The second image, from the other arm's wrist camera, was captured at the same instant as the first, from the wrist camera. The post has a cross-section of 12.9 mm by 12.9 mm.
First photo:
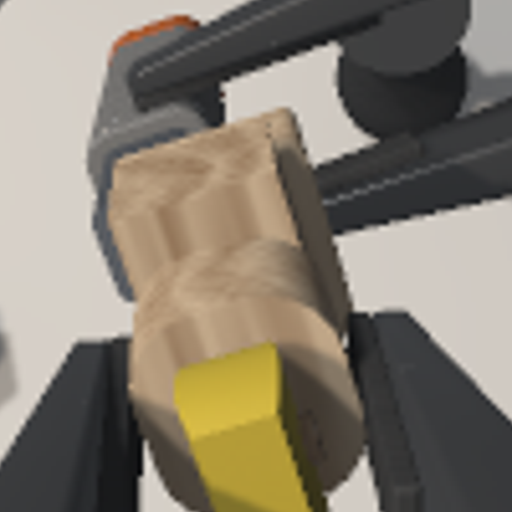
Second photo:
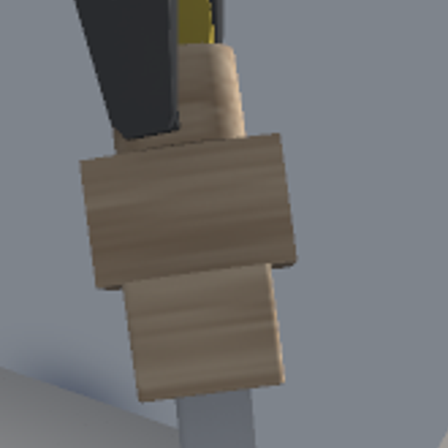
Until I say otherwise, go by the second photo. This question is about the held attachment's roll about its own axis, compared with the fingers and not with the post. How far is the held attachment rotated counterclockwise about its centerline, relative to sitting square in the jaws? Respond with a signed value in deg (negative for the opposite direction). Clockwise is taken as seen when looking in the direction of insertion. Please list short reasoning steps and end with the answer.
Across its leading end, its midline runs from (144, 396) to (281, 379)
Square in the fingers, that would run from (147, 395) to (281, 380)
So it's rolled about 12° counterclockwise
So: 12
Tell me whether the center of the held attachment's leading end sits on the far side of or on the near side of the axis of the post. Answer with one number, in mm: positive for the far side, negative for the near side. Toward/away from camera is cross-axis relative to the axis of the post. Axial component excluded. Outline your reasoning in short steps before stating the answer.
The second photo: leading end at (213, 387), post at (212, 386)
The first photo: leading end at (229, 218), post at (155, 243)
Let g be the gap along the axis, d the offset away from the second photo's camera, and s the offset to the right in the second photo
s ≈ 0.1 mm
In the second photo it looks -0.2 mm out along the axis: 1.0 g + 0.08 d = -0.2
In the first photo it looks 8.6 mm across the axis (right is positive): -0.92 d - 0.4 s = 8.6
Solving: g = 0.6 mm, d = -9.4 mm
So: -9.4
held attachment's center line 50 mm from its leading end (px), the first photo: (246, 392)
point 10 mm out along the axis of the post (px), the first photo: (153, 269)
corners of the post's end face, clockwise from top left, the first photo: (86, 212), (187, 177), (223, 273), (124, 307)
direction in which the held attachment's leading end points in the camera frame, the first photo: [-0.04, -0.34, 0.94]
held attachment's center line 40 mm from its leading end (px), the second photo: (181, 146)
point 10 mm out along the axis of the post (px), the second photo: (206, 329)
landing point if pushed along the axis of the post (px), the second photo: (213, 391)
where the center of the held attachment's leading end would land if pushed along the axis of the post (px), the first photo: (229, 216)
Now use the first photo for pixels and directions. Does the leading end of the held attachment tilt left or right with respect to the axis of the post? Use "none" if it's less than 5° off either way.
none
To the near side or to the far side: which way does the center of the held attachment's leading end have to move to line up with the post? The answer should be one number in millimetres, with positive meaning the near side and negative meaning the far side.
-3.3
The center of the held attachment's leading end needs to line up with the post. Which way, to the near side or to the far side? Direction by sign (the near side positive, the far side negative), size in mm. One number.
-3.3
